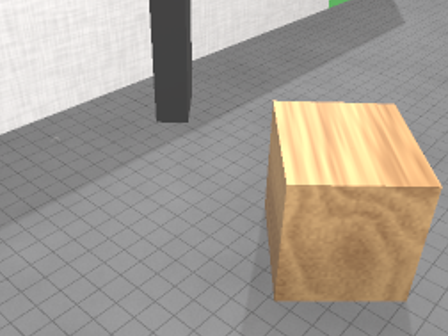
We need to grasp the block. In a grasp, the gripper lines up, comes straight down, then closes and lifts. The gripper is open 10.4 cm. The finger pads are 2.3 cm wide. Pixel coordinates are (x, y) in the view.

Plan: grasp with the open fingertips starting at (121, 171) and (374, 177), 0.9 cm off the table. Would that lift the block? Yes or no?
No
